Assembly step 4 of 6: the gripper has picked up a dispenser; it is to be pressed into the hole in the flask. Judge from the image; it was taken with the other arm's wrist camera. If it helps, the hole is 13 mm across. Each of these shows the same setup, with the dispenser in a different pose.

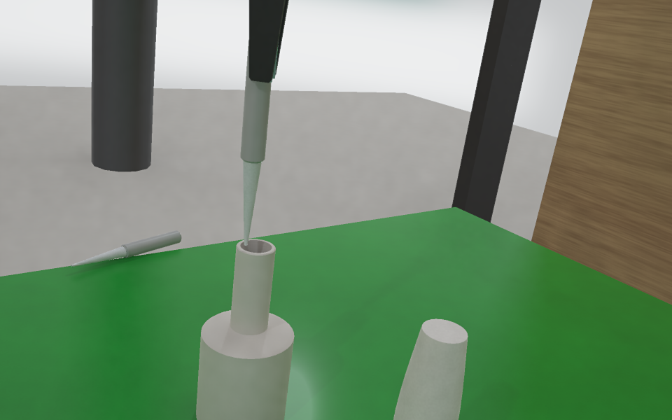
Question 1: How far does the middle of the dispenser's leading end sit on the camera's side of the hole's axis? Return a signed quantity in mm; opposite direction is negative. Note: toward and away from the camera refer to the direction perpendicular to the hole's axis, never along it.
+2.2
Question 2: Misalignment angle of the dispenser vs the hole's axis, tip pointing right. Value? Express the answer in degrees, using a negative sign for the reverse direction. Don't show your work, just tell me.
+0.4
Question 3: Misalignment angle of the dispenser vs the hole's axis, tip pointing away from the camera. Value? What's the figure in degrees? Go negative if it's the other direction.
+3.0
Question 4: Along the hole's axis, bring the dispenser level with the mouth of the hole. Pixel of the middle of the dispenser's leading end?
[245, 247]

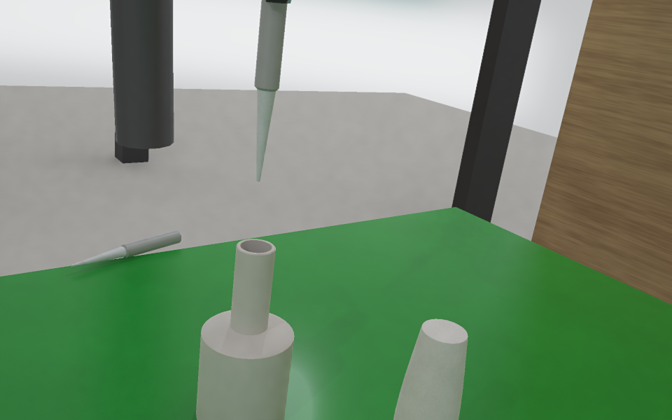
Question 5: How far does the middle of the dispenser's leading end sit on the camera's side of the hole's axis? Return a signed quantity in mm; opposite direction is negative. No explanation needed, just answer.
-0.2
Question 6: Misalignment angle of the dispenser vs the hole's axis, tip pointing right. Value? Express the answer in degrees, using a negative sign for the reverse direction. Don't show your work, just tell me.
-0.1
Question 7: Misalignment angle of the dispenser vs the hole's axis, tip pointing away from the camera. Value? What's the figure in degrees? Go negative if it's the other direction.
+0.1
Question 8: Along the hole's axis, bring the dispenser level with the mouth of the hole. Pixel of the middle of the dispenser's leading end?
[252, 245]

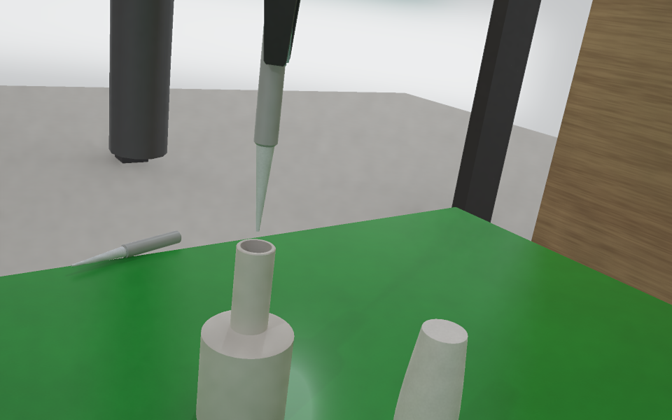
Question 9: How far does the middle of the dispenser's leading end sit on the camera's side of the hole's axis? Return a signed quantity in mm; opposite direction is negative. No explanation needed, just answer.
0.0
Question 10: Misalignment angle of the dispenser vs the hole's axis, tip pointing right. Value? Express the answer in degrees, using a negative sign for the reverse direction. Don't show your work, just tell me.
0.0
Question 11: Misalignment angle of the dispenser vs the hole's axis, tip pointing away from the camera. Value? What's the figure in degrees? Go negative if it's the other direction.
0.0
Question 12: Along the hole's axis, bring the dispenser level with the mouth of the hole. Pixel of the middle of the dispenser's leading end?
[256, 246]

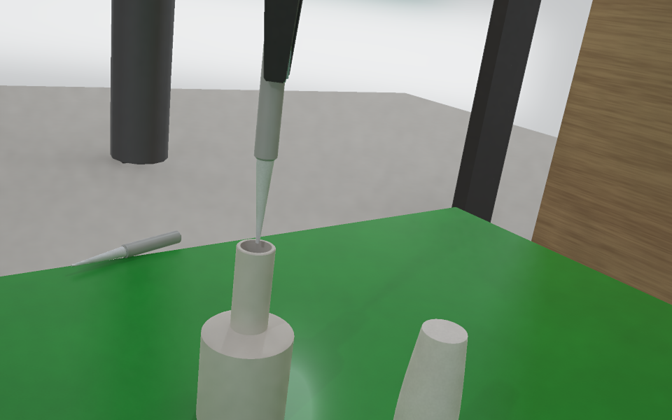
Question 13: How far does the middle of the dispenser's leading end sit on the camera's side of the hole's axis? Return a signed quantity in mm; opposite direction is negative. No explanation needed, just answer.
-2.7
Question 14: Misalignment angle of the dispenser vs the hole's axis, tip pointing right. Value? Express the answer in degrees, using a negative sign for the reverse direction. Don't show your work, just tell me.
0.0
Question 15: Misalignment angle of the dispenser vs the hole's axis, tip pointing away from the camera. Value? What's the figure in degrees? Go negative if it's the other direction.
-0.2
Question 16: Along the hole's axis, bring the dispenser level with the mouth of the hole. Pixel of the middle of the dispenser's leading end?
[257, 243]

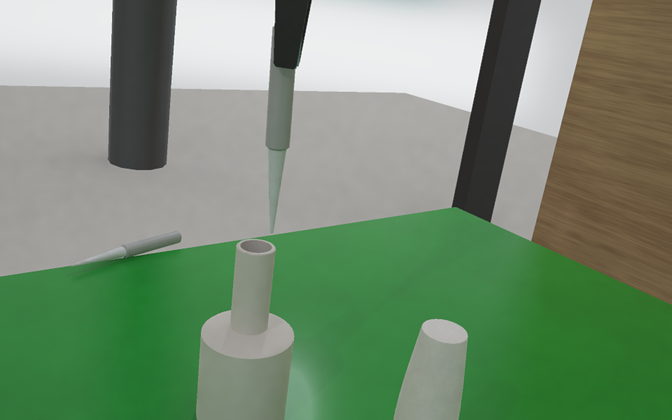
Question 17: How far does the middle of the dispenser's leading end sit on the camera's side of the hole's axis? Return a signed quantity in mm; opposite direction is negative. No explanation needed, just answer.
+0.6
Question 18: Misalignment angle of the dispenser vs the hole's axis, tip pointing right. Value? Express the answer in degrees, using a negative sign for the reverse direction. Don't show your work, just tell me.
+1.6
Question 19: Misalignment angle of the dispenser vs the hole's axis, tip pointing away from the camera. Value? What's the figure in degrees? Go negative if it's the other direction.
+3.3
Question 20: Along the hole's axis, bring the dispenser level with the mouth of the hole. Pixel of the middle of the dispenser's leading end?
[269, 248]

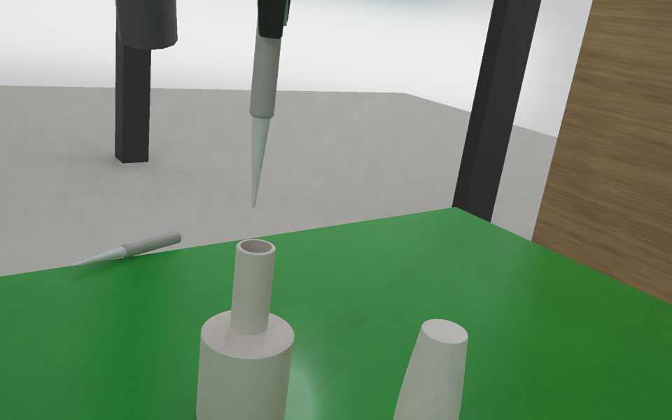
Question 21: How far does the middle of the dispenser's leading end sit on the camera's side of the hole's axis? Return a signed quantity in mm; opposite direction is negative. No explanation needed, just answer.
+2.9
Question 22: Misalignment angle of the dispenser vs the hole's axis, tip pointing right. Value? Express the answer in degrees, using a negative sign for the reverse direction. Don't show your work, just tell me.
-0.2
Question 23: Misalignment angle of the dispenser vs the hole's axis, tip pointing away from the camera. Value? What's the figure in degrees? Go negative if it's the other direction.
-1.2
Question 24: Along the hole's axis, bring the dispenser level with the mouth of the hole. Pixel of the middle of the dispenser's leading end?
[249, 248]

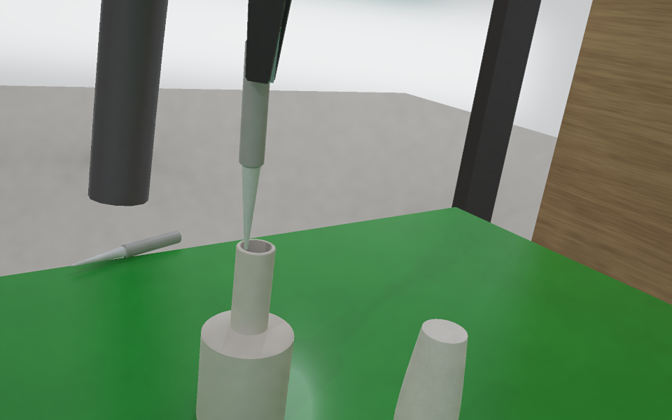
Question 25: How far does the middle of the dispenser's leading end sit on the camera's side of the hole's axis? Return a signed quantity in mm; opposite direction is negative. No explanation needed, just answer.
+8.1
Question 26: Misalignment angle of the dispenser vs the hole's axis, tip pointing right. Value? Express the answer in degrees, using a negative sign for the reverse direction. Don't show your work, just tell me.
+1.1
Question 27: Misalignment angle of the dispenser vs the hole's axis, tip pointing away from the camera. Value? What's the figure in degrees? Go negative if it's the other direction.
+6.7
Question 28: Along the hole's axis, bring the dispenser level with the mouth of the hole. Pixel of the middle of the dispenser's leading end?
[245, 253]

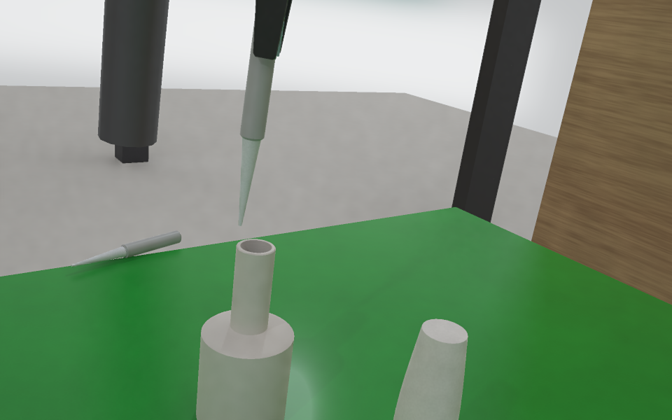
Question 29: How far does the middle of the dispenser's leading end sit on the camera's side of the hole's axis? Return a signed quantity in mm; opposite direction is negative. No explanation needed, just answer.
+1.2
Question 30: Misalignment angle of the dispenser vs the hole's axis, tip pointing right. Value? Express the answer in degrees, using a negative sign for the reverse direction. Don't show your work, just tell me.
-2.8
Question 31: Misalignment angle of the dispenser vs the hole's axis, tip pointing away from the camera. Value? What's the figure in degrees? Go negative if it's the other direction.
+0.6
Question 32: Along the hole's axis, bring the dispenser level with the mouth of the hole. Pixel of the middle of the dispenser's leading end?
[238, 246]
